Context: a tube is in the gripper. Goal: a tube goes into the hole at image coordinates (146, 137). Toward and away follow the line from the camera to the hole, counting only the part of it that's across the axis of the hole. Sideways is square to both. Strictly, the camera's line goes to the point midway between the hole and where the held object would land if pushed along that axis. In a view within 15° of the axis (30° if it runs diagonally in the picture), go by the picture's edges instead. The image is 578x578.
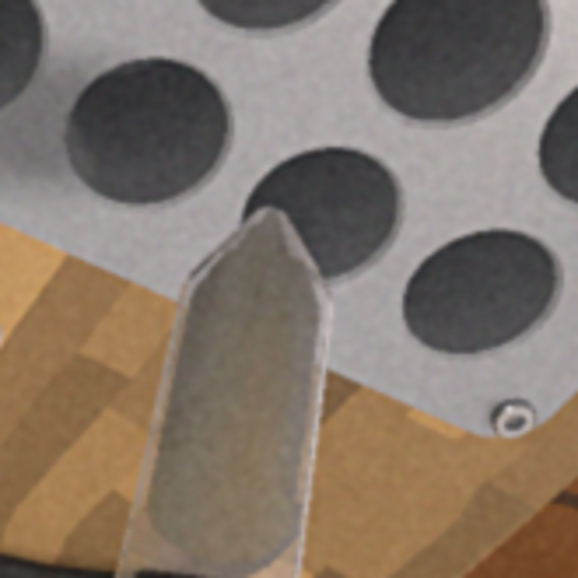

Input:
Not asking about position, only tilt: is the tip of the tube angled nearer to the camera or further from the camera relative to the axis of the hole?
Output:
Nearer

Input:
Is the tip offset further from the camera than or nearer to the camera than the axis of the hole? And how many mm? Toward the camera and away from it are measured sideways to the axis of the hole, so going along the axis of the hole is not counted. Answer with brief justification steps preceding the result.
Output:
Tip at [269, 221], hole at [146, 137]
Gap along the axis ≈ 15.7 mm
Pushed straight in, it lands at [249, 158]
Its miss has a component of 51.7 px further from the camera
Scale that way ≈ 6.67 px/mm
Offset = 51.7 / 6.67 = 7.8 mm
Final answer: 7.8 mm further

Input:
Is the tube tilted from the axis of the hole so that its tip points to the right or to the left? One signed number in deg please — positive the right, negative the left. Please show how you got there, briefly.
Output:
Tip at [269, 221]
50 mm back along its center line: [216, 524]
If it were straight, that would be at [355, 488]
The difference has a component of 143.5 px to the left
At about 10.15 px/mm, that's 143.5 / 10.15 = 14.1 mm
Its rear end leans asin(14.1 / 50) = 16° that way, so its tip points to the right
Final answer: 16
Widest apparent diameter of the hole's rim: 166 px
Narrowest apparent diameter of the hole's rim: 142 px
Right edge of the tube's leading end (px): [287, 219]
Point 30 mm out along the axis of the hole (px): [174, 263]
